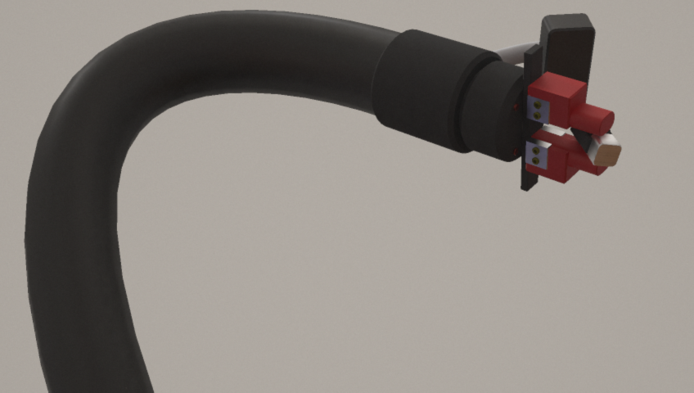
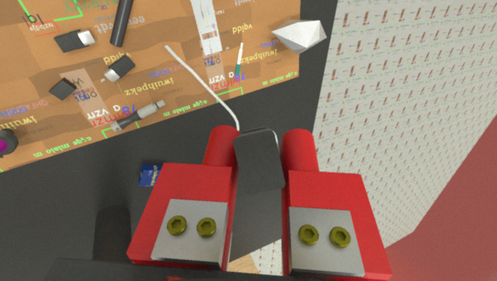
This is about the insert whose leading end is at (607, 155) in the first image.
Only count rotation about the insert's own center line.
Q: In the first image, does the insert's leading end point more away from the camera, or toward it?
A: toward
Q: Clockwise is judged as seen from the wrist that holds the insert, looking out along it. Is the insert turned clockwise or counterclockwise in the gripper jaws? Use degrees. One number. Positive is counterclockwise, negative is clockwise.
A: 15
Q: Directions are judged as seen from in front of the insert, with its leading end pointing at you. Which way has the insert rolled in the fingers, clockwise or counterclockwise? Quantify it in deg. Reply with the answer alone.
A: 15° clockwise
